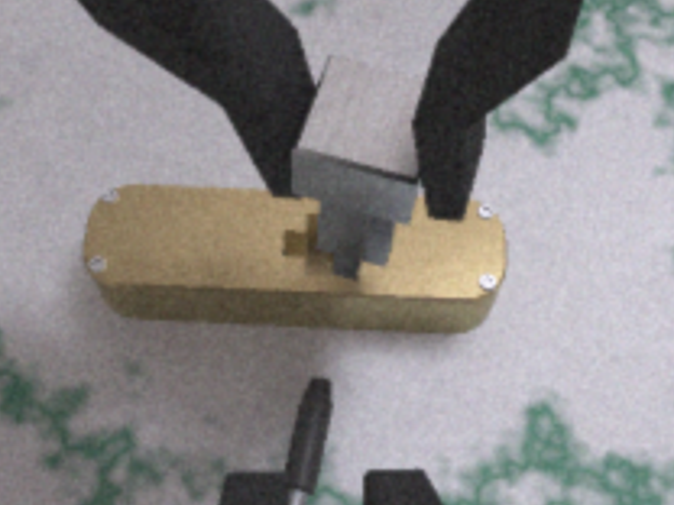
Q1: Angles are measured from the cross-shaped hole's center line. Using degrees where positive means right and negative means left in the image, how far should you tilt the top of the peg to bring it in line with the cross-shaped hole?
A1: -2°

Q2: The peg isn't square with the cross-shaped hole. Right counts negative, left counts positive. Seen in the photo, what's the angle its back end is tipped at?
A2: -2°

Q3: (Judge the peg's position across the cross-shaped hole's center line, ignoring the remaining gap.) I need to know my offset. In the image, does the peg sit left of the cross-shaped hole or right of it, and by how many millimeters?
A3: Right of it, 8.9 mm

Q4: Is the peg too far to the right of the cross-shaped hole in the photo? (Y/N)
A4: Y

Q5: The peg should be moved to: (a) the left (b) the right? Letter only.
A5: a

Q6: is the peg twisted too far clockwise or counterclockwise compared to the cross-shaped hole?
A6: clockwise

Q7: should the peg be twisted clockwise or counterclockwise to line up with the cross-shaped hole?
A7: counterclockwise

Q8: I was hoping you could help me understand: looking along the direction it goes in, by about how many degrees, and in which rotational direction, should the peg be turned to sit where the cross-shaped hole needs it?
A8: 14° counterclockwise

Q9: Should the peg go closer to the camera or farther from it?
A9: Farther

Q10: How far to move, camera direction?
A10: 9.1 mm away from the camera.

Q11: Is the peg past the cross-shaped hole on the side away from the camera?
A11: No
